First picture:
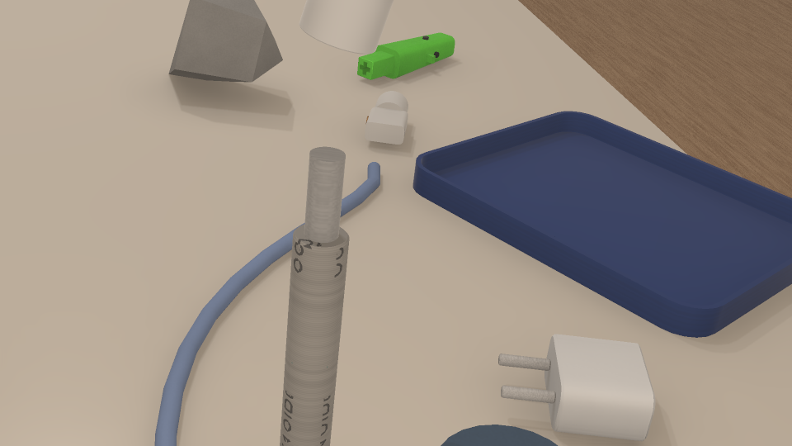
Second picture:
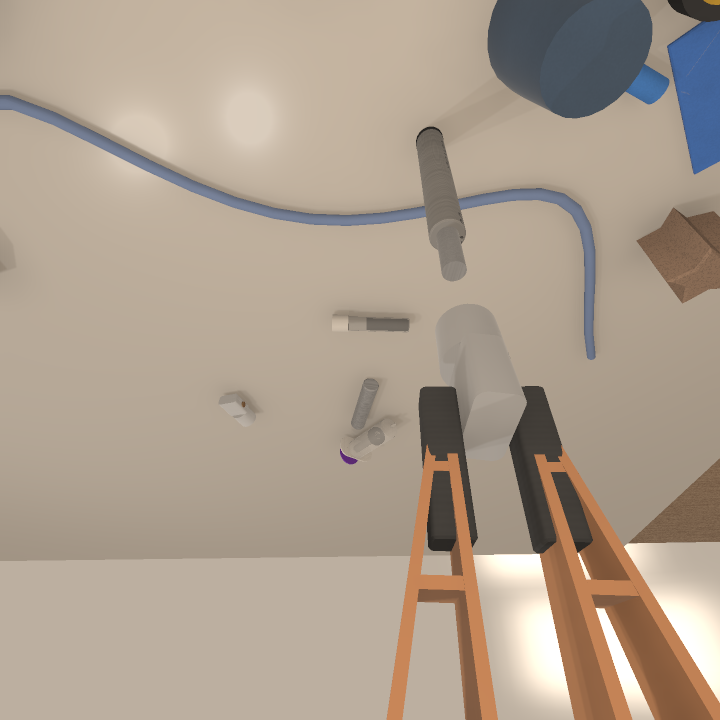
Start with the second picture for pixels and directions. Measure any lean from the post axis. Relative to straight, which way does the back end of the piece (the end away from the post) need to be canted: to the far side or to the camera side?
Far side
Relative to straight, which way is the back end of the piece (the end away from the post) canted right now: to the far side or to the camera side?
Camera side
